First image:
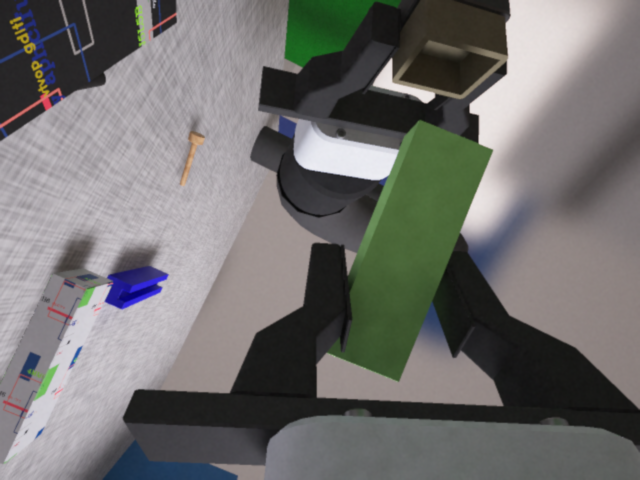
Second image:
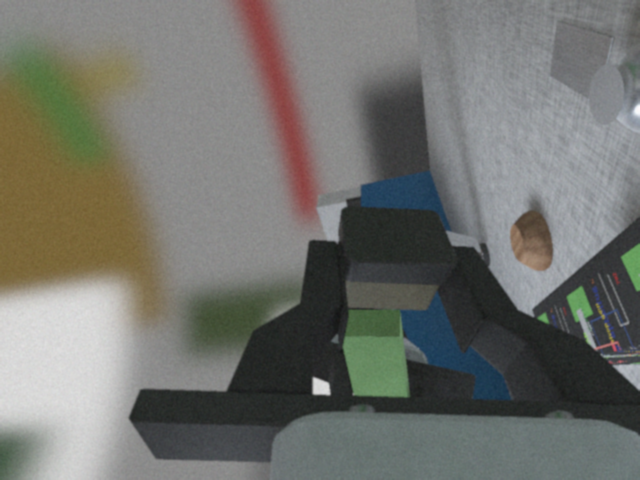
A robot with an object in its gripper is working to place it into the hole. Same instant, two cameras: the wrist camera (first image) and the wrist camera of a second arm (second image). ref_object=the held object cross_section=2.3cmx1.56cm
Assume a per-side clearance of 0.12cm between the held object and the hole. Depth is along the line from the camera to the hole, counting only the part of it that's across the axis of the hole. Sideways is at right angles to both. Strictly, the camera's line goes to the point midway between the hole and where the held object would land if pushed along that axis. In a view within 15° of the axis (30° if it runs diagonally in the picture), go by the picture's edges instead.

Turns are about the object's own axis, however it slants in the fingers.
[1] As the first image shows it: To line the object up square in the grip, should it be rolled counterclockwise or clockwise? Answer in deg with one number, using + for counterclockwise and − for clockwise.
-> -2
